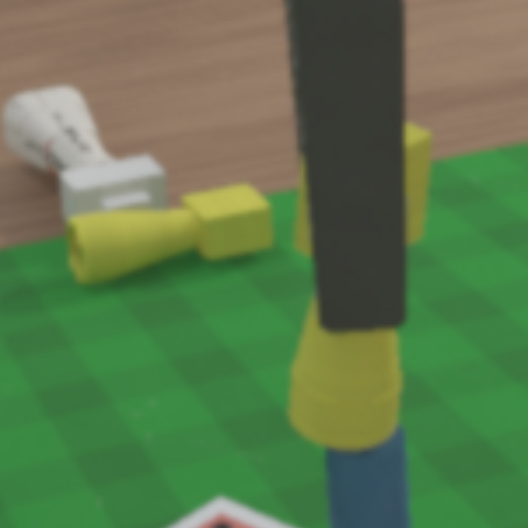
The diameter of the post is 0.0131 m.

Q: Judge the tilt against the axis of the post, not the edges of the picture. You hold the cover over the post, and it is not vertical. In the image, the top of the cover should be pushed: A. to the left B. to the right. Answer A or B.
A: A

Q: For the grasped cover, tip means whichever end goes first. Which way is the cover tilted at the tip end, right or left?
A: Left

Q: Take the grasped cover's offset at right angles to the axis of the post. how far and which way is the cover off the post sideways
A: 3.4 mm left

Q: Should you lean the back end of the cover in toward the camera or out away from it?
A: away

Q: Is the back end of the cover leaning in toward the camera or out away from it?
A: toward

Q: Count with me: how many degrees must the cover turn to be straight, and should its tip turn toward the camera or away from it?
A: 7 degrees, toward the camera.

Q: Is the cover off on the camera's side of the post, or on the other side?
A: the other side
